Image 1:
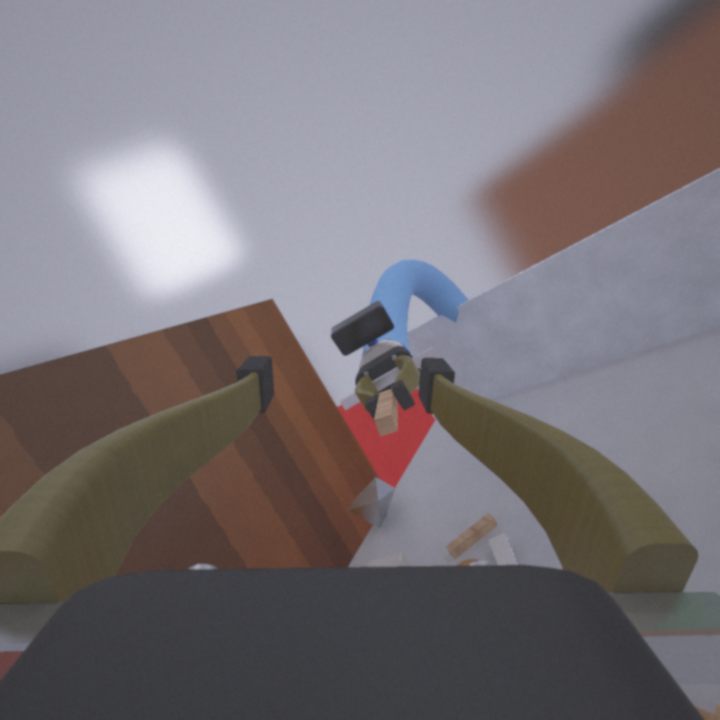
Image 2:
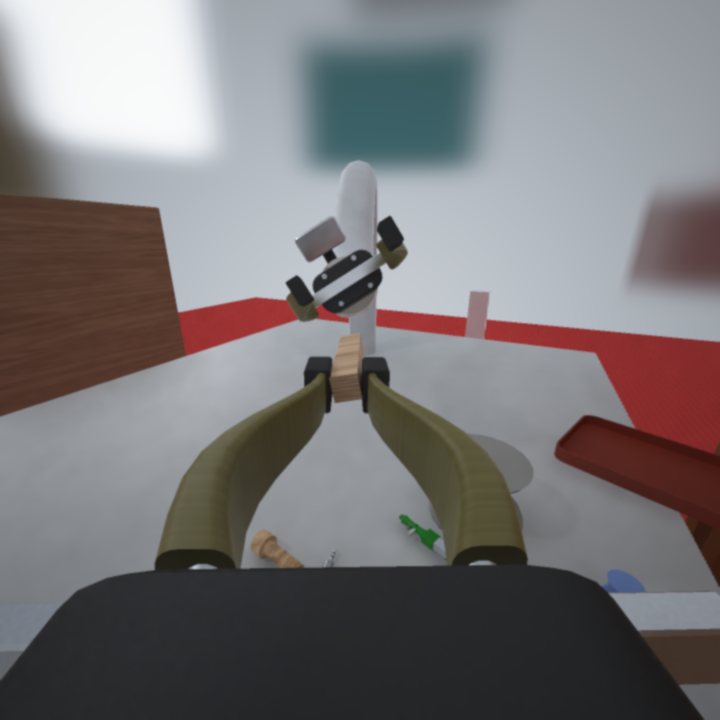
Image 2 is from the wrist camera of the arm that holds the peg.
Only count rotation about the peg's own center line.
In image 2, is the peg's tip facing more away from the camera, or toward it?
away
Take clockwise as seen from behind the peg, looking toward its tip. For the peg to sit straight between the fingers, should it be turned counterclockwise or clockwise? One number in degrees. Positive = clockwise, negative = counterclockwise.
11.0
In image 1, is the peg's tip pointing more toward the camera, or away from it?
toward
